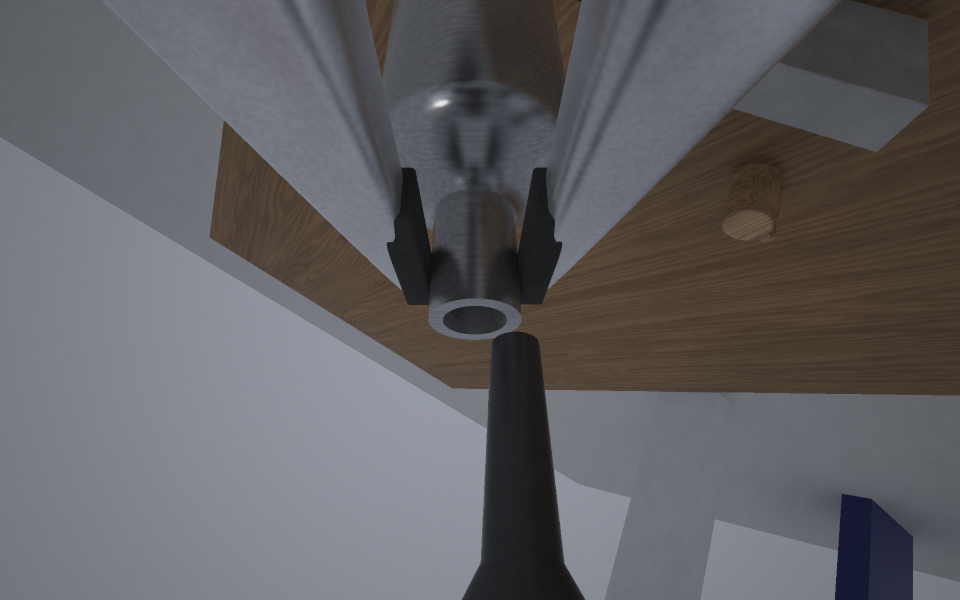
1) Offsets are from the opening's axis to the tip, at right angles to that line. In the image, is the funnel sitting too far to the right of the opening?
Yes
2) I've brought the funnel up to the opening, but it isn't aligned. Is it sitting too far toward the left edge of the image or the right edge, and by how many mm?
The right edge, 8.7 mm
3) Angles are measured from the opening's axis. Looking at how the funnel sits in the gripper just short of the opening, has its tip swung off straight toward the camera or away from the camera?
Its tip has swung 11° away from the camera.
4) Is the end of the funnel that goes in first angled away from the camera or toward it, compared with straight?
away
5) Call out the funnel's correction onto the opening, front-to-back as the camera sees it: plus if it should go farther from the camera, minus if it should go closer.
+1.2 mm
